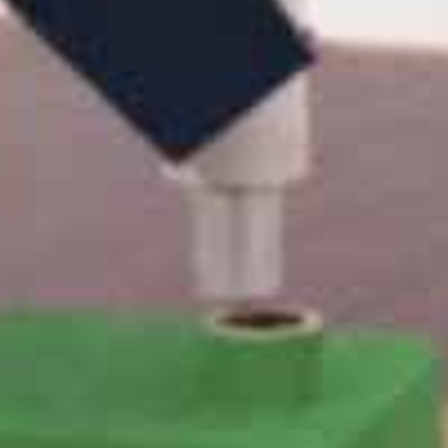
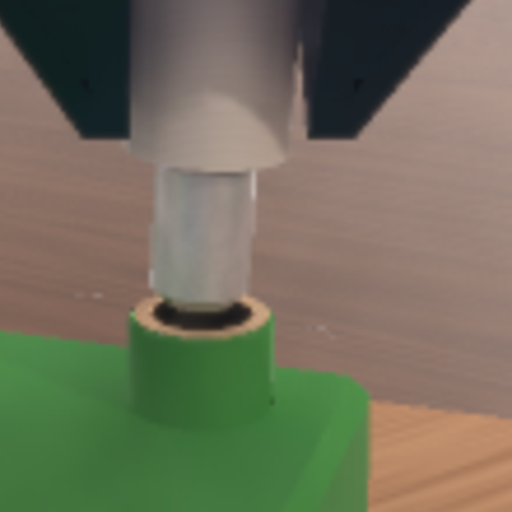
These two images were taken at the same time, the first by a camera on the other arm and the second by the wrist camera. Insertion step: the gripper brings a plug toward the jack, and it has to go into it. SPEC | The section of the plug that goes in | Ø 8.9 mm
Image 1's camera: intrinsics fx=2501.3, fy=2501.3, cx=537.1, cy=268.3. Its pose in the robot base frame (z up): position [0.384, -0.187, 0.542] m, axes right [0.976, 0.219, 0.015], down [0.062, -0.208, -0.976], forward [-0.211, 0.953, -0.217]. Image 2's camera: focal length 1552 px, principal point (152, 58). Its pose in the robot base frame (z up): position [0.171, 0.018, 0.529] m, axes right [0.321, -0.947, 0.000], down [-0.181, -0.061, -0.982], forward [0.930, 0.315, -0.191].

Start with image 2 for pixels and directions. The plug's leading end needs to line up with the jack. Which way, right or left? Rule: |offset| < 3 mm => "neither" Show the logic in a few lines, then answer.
Lower end at (198, 299), jack at (201, 313)
Gap along the axis ≈ 2.2 mm
Pushed straight in, it lands at (198, 322)
Its miss has a component of 3.2 px left
Scale that way ≈ 11.05 px/mm
Offset = 3.2 / 11.05 = 0.3 mm
So: neither
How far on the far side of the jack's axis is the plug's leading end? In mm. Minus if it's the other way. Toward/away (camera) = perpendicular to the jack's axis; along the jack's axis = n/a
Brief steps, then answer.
Image 2: lower end at (198, 299), jack at (201, 313)
Image 1: lower end at (239, 300), jack at (262, 320)
Let g be the gap along the axis, d the offset away from image 2's camera, and s the offset to the right in image 2
s ≈ -0.3 mm
In image 2 it looks 1.2 mm out along the axis: 0.94 g + 0.35 d = 1.2
In image 1 it looks -2.3 mm across the axis (right is positive): 1.0 d - 0.04 s = -2.3
Solving: g = 2.1 mm, d = -2.3 mm
So: -2.3
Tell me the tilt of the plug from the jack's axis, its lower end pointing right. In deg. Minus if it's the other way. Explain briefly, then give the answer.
Lower end at (198, 299)
20 mm back along its center line: (210, 81)
If it were straight, that would be at (199, 80)
The difference has a component of 10.9 px right
At about 11.5 px/mm, that's 10.9 / 11.5 = 0.9 mm
Its tail end leans asin(0.9 / 20) = 3° that way, so its lower end points left
So: -3
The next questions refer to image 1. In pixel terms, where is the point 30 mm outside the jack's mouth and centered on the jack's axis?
(259, 37)
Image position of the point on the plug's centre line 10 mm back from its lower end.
(237, 208)
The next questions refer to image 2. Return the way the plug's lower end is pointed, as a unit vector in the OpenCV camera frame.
[-0.05, 0.98, 0.21]
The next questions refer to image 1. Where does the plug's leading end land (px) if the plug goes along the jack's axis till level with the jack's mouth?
(239, 320)
